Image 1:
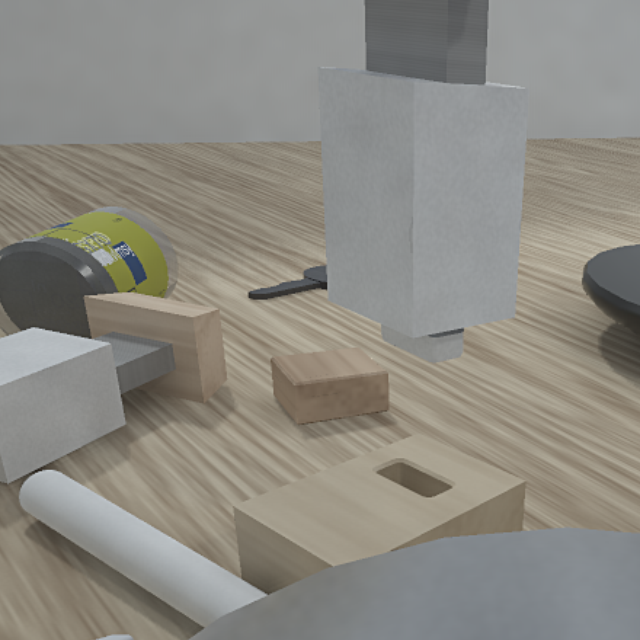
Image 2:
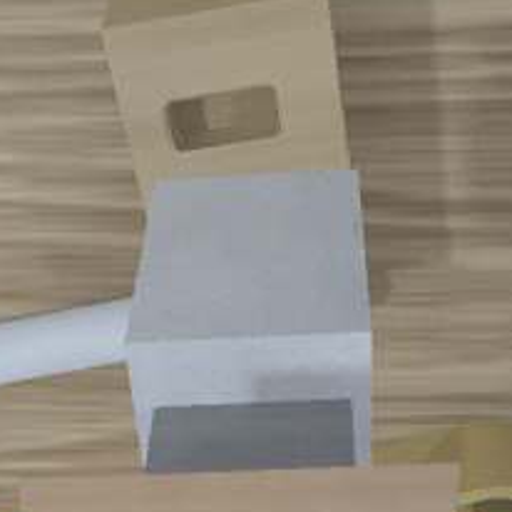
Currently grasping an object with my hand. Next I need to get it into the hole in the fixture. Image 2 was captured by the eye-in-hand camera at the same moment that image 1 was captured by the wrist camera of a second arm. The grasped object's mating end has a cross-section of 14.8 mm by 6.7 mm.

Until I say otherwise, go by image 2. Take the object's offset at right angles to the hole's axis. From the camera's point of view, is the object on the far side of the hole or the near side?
The far side

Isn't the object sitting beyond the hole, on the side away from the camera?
Yes

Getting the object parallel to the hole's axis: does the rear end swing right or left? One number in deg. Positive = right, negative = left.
0

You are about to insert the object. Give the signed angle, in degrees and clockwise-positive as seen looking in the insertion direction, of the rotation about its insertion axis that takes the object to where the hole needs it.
-6°
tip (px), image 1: (421, 347)
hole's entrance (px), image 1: (413, 476)
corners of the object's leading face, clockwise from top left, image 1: (381, 339), (411, 333), (463, 356), (432, 363)
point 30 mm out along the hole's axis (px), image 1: (413, 324)
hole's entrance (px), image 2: (223, 121)
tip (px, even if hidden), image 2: (263, 235)
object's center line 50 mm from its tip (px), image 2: (252, 490)
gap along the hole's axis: 28.0 mm
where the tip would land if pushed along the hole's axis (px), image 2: (266, 138)
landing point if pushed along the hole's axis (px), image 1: (421, 492)
